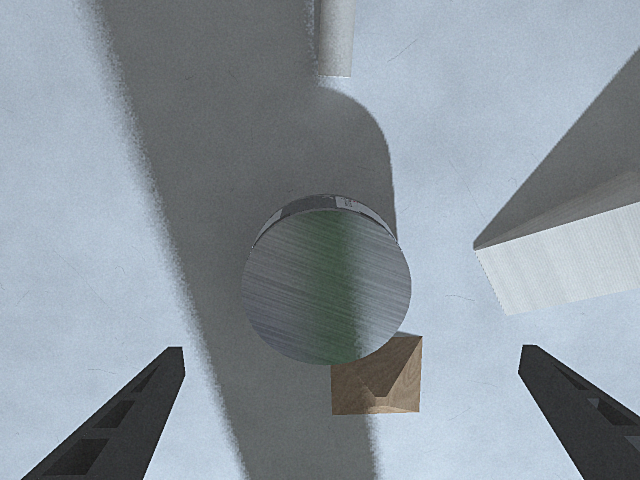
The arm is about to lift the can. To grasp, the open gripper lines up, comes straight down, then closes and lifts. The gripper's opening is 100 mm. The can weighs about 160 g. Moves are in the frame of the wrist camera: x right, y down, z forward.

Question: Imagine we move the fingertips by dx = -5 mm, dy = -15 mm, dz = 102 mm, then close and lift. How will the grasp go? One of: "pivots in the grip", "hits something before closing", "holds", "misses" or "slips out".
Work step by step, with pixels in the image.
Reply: Open fingertips: (235, 279) and (423, 279)
Their height above the table: 19 mm
Way in: clear.
The fingers overlap it by 16 mm from their tips.
Width at the pads: 84 mm
Once gripped, the pads press on it head-on.
Weight: about 160 g
Center of mass: (325, 278), 1 mm horizontally from the middle of where it's gripped
The pads can hold that.
Answer: holds

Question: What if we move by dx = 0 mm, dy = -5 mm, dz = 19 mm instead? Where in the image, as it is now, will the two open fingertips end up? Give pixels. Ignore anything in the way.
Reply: (201, 330) and (494, 328)

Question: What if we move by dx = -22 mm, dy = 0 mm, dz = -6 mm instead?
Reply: (98, 366) and (452, 365)

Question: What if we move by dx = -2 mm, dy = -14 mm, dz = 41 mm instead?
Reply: (210, 295) and (465, 294)

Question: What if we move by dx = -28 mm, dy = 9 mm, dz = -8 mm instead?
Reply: (72, 402) and (432, 400)

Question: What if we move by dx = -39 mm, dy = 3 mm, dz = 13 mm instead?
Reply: (78, 359) and (383, 358)

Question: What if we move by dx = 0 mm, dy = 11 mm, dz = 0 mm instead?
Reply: (184, 397) and (520, 395)

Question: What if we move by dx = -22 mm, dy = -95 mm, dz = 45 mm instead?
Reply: (163, 93) and (413, 92)
